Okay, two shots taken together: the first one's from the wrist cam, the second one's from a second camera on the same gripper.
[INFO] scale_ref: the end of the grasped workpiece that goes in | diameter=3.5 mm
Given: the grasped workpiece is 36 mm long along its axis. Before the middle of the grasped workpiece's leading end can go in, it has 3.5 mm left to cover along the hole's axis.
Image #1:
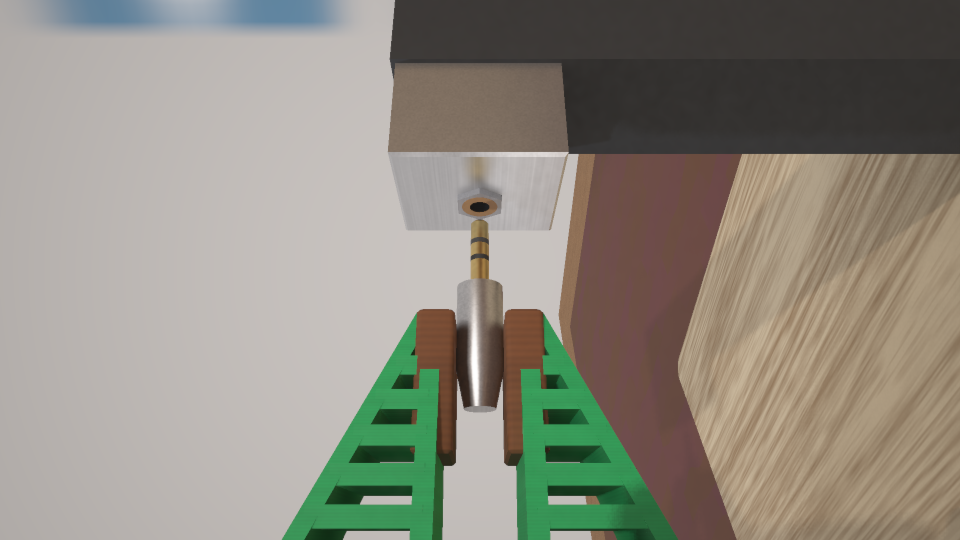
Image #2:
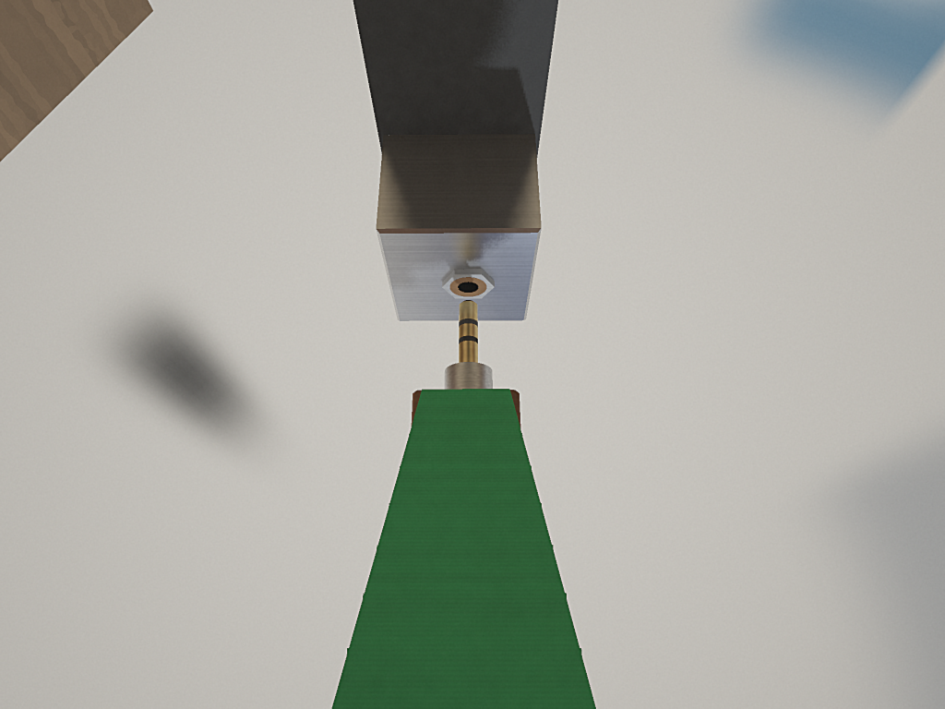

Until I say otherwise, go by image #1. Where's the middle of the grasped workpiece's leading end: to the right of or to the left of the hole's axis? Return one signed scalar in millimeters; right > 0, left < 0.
0.0
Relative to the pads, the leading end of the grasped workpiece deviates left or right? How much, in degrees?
0°
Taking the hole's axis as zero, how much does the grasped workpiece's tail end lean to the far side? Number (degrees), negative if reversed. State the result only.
0
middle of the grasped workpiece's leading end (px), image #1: (479, 222)
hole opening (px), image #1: (479, 207)
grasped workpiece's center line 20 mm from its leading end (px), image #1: (479, 318)
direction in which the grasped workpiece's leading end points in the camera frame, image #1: [0.00, -0.90, 0.43]
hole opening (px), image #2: (468, 287)
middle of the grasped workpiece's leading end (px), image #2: (468, 303)
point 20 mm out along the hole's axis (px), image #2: (468, 384)
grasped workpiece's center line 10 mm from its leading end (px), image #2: (468, 351)
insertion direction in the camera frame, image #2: [0.00, -0.90, 0.43]
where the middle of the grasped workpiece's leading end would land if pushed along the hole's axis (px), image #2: (468, 287)
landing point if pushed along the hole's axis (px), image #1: (479, 207)
